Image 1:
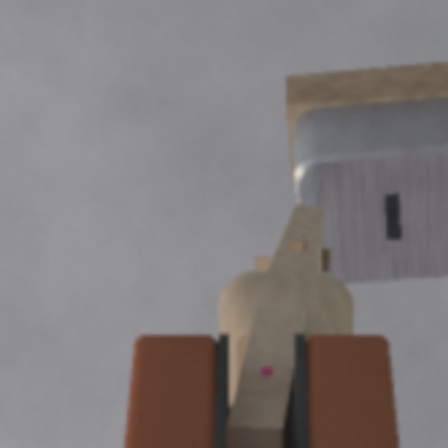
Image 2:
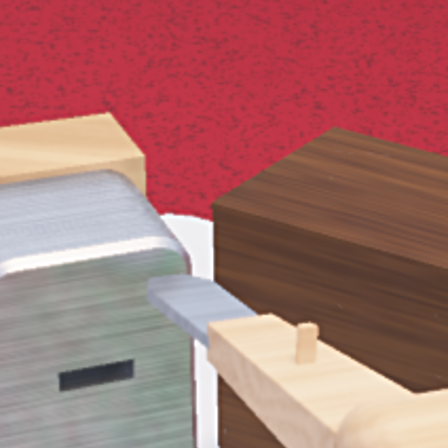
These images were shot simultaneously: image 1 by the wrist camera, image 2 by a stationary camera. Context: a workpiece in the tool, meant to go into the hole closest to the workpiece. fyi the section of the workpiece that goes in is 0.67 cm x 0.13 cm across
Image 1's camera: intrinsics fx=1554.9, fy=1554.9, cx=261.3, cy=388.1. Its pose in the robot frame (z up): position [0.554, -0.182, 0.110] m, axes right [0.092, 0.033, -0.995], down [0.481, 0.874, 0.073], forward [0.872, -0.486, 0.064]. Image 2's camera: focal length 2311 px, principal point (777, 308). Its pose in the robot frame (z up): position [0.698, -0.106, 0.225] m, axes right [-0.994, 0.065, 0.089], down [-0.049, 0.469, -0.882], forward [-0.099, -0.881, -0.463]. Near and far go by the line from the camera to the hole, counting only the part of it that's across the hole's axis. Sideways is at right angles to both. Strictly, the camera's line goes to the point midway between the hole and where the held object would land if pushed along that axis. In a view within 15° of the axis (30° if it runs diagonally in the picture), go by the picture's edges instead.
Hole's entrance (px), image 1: (393, 217)
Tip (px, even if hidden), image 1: (318, 186)
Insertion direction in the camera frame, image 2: [-0.52, -0.44, 0.73]
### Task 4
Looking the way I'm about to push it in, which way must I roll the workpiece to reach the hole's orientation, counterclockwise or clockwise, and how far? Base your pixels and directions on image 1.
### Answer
Counterclockwise, 6°.
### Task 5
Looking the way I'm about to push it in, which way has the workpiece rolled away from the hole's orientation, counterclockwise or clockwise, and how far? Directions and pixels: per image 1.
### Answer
Clockwise, 6°.
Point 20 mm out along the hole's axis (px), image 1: (401, 283)
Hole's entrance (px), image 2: (96, 375)
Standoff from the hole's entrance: 1.9 mm
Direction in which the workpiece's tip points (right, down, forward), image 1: [0.10, -0.46, 0.88]
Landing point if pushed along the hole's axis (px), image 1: (317, 180)
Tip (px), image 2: (165, 279)
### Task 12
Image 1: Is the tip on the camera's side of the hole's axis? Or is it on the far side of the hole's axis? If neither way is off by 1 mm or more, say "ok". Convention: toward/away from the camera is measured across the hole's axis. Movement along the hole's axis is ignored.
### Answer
Camera's side
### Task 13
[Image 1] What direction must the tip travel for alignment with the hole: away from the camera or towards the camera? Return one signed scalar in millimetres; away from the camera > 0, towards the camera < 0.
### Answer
7.0
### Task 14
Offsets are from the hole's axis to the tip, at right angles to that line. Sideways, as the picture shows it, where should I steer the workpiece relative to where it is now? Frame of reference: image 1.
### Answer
Further right
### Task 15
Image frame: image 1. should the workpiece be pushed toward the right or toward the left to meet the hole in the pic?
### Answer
toward the right
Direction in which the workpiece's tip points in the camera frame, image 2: [-0.62, -0.34, 0.71]
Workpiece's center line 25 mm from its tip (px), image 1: (304, 252)
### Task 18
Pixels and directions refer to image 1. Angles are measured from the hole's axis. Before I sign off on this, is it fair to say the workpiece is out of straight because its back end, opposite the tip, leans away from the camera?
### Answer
No
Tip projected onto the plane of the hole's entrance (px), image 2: (159, 271)
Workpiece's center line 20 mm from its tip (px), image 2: (256, 350)
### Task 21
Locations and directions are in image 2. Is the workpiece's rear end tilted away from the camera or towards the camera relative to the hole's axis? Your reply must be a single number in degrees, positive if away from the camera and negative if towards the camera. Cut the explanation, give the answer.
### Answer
-1
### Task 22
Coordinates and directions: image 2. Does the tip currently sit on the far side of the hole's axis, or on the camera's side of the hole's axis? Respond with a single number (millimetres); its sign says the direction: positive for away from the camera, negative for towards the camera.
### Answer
-6.3
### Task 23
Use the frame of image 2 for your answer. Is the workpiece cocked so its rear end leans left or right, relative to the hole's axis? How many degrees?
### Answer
8° right
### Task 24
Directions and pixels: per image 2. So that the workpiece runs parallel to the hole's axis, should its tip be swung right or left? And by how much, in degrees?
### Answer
8° right
